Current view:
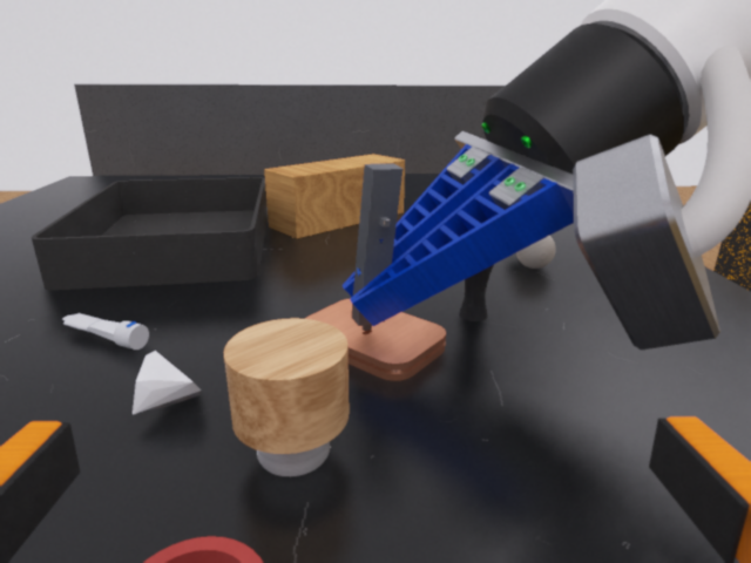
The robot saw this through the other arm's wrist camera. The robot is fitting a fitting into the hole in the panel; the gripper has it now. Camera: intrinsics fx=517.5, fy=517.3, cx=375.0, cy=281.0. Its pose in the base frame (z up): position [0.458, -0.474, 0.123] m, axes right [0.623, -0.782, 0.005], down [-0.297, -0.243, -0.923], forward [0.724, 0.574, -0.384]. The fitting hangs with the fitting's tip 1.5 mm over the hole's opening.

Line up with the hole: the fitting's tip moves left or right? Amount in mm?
right, 0.2 mm

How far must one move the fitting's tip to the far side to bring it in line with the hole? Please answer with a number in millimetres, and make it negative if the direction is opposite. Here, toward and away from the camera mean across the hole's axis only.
-0.2

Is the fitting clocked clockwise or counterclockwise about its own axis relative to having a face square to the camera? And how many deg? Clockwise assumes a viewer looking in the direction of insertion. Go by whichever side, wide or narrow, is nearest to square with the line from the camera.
Hard to tell from this view: somewhere between 20 degrees counterclockwise and 71 degrees counterclockwise. I'd look again from closer, or from another side.

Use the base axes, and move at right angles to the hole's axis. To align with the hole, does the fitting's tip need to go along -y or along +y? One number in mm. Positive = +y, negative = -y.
-0.3

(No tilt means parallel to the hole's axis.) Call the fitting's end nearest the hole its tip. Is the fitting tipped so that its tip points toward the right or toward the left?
Its tip points toward the left.

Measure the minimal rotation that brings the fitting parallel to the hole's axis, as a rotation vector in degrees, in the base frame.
[-6, 0, 0]

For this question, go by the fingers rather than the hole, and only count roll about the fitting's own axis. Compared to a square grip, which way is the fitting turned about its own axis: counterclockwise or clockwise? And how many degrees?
Can't tell exactly from this view: probably between 5 degrees clockwise and 46 degrees counterclockwise. I'd look again from closer, or from another side.

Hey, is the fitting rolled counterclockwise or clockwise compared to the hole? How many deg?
Can't tell exactly from this view: probably between 50 degrees clockwise and 1 degree counterclockwise. A closer look or another angle would help.

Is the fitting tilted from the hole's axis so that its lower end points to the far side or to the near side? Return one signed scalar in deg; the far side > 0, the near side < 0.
4

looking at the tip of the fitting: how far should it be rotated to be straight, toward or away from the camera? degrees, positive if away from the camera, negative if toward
-4°

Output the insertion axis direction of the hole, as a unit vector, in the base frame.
[0.00, 0.00, -1.00]
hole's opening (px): [367, 332]
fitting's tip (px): [366, 329]
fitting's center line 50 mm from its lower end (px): [377, 228]
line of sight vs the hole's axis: 62 degrees
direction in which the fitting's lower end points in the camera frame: [-0.10, 0.89, 0.44]
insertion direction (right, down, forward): [-0.01, 0.92, 0.38]
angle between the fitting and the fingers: 49 degrees
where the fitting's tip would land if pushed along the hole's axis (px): [366, 331]
